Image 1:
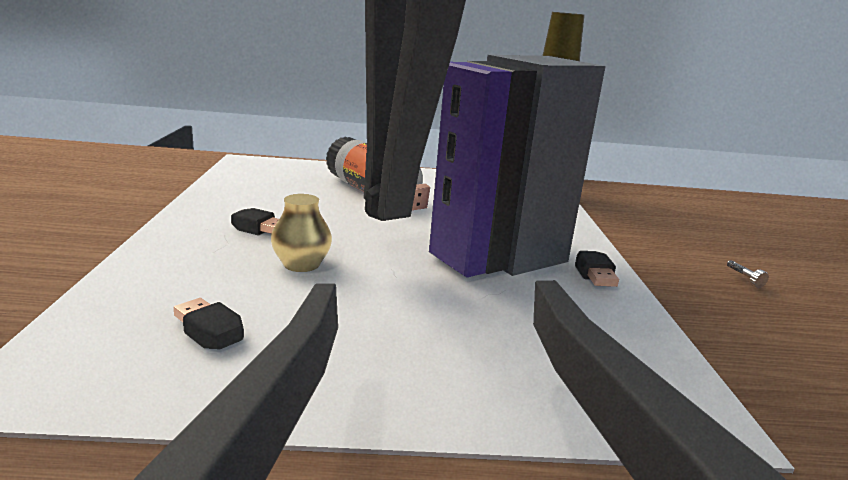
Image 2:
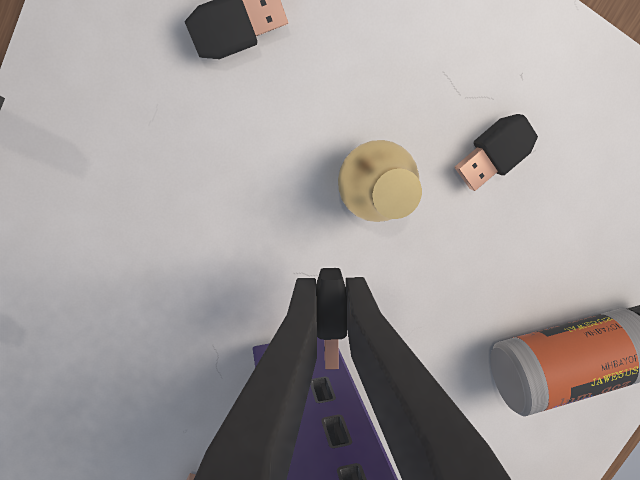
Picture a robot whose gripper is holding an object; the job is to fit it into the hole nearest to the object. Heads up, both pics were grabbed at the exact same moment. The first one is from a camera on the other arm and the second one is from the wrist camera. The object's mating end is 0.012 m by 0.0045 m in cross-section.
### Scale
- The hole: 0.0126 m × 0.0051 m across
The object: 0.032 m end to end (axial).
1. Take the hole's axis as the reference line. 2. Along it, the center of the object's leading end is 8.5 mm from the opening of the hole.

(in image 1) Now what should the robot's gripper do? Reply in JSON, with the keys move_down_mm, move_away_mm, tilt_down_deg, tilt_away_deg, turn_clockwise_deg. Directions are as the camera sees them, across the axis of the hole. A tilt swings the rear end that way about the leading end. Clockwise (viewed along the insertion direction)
{"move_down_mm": -1.2, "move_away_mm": -5.4, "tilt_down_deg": 0, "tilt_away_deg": -5, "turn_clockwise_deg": -10}
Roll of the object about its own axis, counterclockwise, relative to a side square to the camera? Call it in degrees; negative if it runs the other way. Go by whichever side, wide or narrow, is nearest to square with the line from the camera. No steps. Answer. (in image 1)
-32
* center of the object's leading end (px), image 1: (426, 195)
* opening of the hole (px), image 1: (446, 190)
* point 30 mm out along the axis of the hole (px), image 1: (395, 197)
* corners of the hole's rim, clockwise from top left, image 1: (445, 176), (451, 179), (448, 204), (442, 201)
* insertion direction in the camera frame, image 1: [0.83, -0.15, 0.54]
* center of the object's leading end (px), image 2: (331, 360)
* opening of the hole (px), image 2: (322, 389)
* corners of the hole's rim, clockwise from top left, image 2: (311, 380), (325, 377), (333, 398), (318, 401)
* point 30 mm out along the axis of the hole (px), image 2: (314, 310)
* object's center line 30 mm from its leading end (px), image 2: (330, 278)
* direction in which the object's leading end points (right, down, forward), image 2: [0.01, 0.96, 0.28]
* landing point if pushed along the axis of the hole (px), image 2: (333, 381)
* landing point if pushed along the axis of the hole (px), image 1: (440, 193)
